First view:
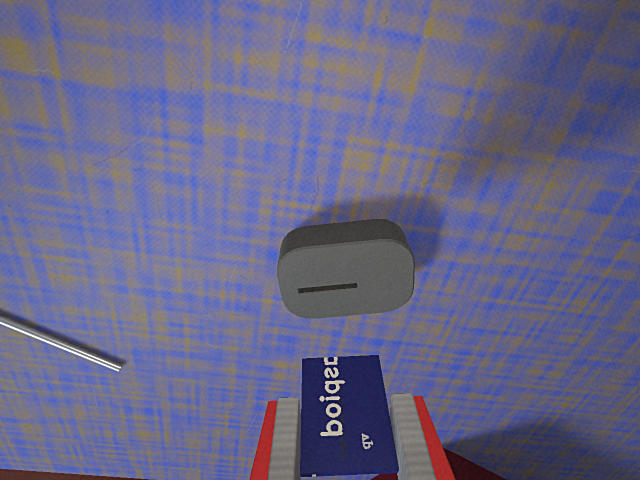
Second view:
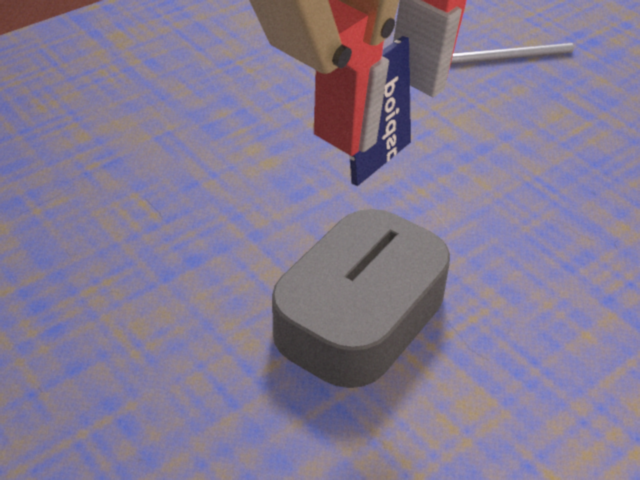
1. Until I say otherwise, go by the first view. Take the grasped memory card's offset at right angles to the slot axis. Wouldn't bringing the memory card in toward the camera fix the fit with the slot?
No
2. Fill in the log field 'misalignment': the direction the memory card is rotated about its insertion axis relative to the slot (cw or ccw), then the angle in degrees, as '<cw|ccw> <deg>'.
cw 4
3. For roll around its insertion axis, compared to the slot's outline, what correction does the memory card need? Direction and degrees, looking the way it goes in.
Counterclockwise 4°
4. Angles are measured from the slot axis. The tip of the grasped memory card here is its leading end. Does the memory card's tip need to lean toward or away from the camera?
It needs to lean away from the camera.
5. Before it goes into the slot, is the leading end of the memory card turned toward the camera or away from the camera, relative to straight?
toward
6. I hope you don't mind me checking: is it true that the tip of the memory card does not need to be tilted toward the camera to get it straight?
Yes
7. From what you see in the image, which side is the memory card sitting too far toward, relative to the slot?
The right
